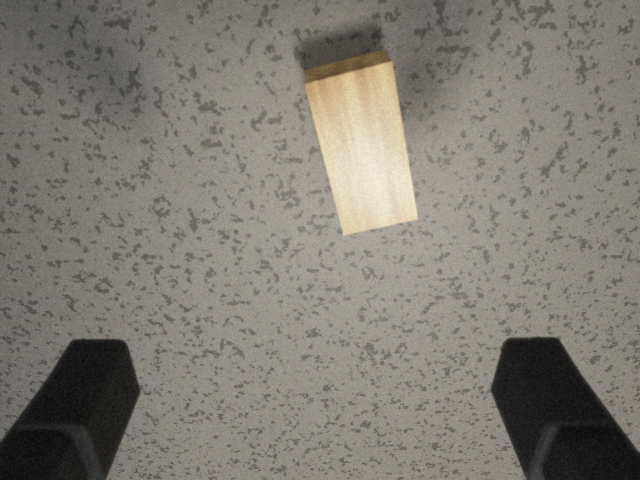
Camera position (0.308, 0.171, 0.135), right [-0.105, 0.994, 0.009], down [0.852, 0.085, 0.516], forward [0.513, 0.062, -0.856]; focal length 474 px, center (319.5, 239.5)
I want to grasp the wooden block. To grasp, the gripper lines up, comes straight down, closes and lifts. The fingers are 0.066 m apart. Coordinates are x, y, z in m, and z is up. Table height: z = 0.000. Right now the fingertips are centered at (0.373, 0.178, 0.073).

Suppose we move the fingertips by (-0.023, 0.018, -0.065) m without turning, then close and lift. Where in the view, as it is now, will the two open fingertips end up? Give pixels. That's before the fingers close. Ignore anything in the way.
(270, 137) and (506, 137)

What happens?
It's held firmly, and lifts cleanly.
